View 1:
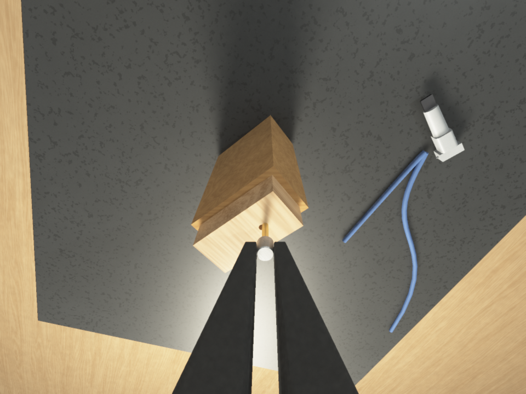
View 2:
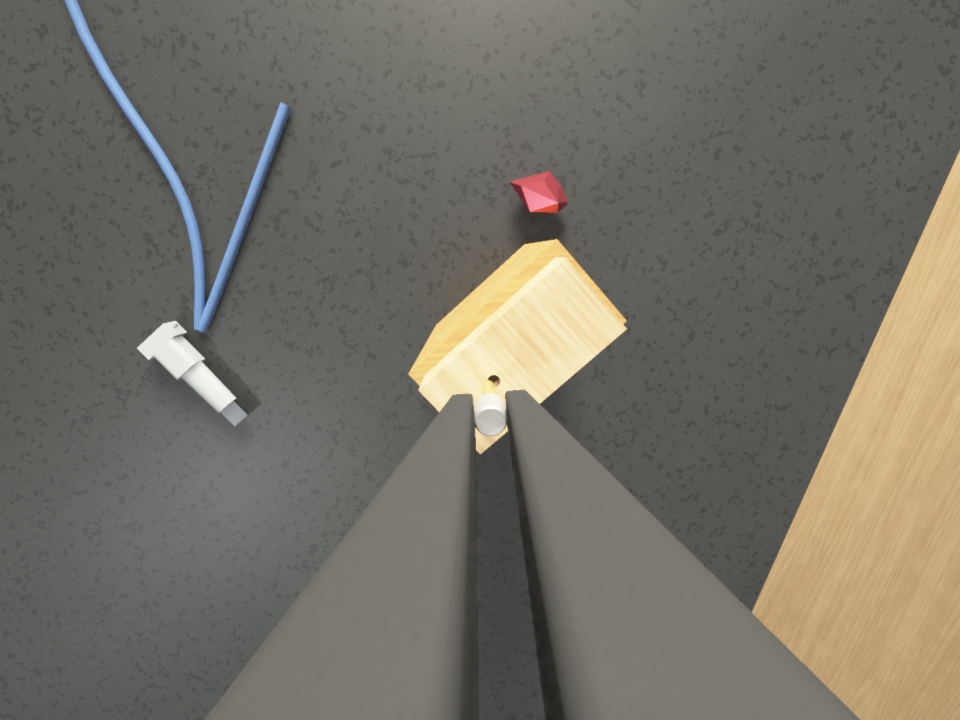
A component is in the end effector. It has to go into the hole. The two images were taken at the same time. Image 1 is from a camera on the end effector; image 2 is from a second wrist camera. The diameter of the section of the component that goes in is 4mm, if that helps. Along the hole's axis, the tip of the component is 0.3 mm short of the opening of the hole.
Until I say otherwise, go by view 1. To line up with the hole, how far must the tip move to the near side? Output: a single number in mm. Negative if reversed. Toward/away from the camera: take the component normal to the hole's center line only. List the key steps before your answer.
View 1: tip at (265, 225), hole at (262, 227)
View 2: tip at (488, 386), hole at (493, 381)
Let g be the gap along the axis, d the offset away from view 1's camera, and s the offset to the right in view 1
s ≈ 1.9 mm
In view 1 it looks -1.1 mm out along the axis: 0.59 g + 0.81 d - 0.01 s = -1.1
In view 2 it looks 1.5 mm out along the axis: 0.25 g - 0.97 d - 0.06 s = 1.5
Solving: g = 0.3 mm, d = -1.6 mm
So: -1.6
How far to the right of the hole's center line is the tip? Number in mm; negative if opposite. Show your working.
Tip at (265, 225), hole at (262, 227)
Gap along the axis ≈ 0.3 mm
Pushed straight in, it lands at (265, 225)
Its miss has a component of 3.1 px right
Scale that way ≈ 1.64 px/mm
Offset = 3.1 / 1.64 = 1.9 mm
So: 1.9
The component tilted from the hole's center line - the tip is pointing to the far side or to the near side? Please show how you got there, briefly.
If it were straight, the component would be seen about 36° from end-on
It's seen about 31° from end-on
Its rear end leans 36 - 31 = 5° to the near side, so its tip points to the far side
So: far side
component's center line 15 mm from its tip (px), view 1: (265, 239)
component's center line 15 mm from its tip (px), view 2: (489, 403)
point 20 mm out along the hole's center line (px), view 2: (495, 398)
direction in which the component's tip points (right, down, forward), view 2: [-0.02, -0.29, 0.96]
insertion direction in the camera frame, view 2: [-0.01, -0.20, 0.98]
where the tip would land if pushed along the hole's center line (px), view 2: (488, 386)
